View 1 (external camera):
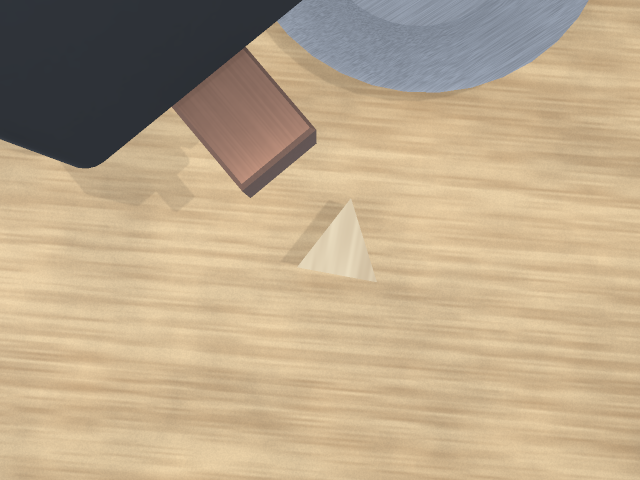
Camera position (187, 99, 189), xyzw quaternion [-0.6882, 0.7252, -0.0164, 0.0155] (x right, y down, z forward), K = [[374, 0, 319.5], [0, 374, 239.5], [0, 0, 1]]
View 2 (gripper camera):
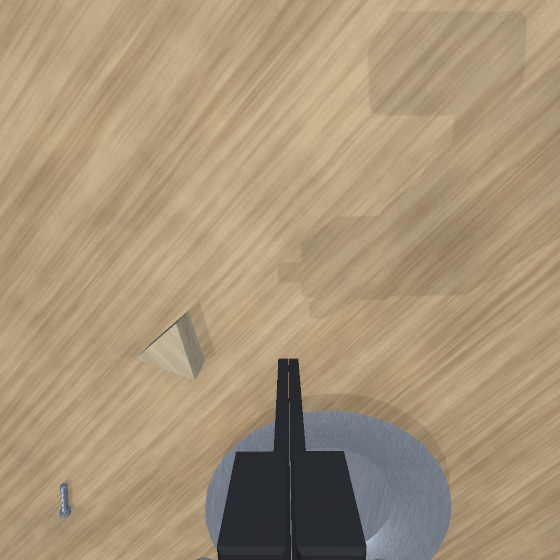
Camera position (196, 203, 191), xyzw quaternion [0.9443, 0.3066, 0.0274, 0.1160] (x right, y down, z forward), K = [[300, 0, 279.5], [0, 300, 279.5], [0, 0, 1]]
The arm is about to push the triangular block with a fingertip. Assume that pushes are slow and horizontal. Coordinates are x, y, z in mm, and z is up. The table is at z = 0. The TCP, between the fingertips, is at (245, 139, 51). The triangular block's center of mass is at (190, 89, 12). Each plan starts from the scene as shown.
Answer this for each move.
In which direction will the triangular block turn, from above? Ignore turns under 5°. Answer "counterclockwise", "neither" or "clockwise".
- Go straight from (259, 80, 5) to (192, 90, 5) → clockwise
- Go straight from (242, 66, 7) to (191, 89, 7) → counterclockwise
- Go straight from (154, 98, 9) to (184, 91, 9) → neither
